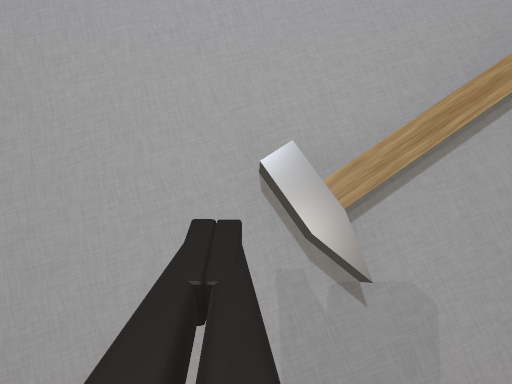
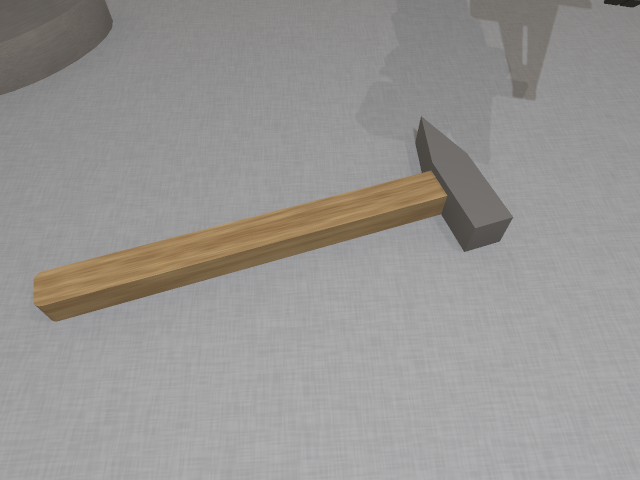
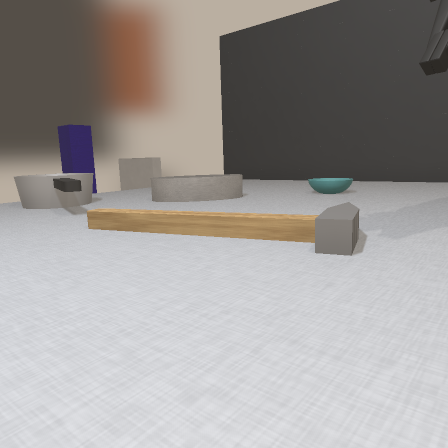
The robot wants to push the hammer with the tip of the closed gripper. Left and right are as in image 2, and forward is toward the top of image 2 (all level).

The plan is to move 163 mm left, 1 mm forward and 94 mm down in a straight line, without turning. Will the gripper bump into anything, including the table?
No.
